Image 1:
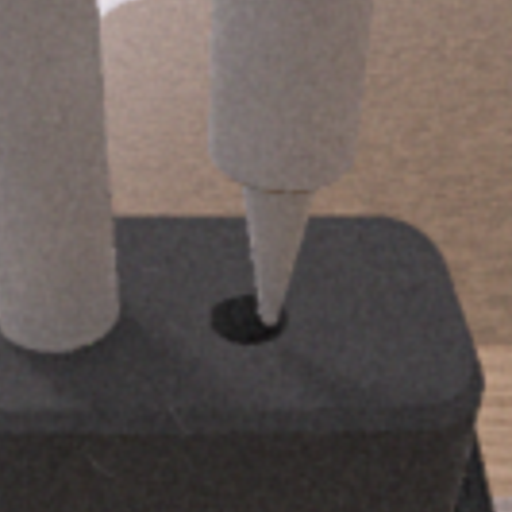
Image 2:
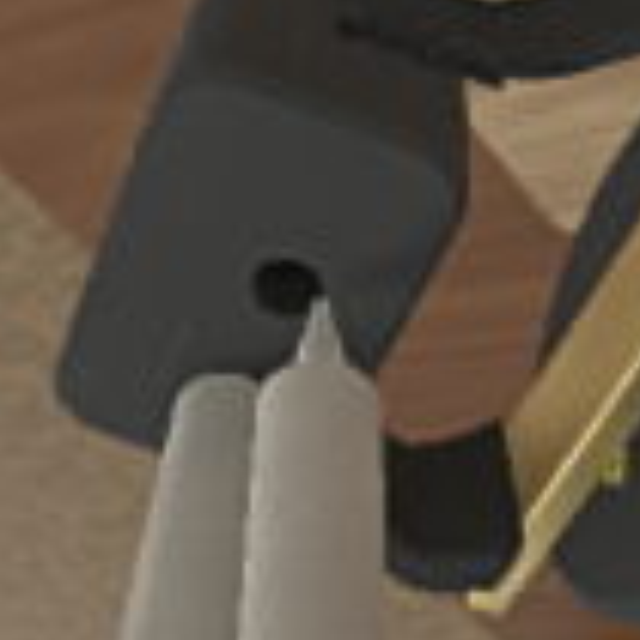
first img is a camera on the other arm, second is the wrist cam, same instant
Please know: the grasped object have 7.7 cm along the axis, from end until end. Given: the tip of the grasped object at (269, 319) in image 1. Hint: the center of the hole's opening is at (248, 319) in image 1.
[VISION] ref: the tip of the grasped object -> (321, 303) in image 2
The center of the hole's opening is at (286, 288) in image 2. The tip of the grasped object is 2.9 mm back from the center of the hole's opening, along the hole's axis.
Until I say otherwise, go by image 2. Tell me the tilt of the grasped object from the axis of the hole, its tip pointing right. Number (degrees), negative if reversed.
-3.5
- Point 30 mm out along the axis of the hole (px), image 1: (255, 14)
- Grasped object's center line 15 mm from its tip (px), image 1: (279, 177)
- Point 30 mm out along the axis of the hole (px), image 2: (254, 474)
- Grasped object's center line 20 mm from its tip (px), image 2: (318, 424)
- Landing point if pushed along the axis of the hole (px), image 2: (323, 288)
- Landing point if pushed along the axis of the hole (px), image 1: (268, 343)
